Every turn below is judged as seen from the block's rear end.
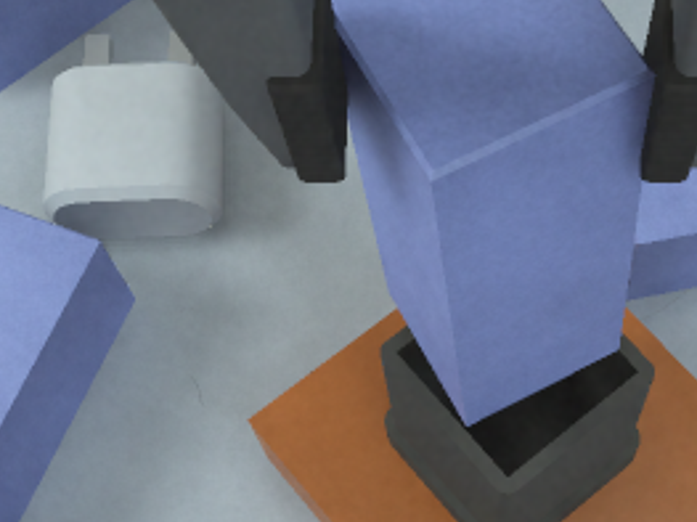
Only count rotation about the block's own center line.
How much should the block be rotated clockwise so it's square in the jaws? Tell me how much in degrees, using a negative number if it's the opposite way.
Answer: 28.2
